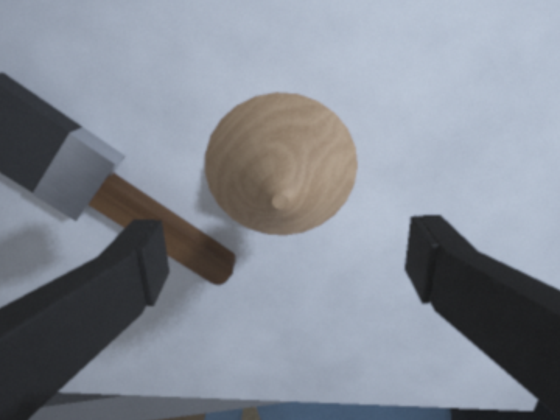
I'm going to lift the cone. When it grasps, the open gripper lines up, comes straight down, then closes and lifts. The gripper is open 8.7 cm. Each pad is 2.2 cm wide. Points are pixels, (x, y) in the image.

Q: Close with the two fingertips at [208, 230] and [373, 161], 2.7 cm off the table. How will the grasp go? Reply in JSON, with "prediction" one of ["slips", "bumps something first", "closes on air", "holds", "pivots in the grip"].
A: {"prediction": "slips"}
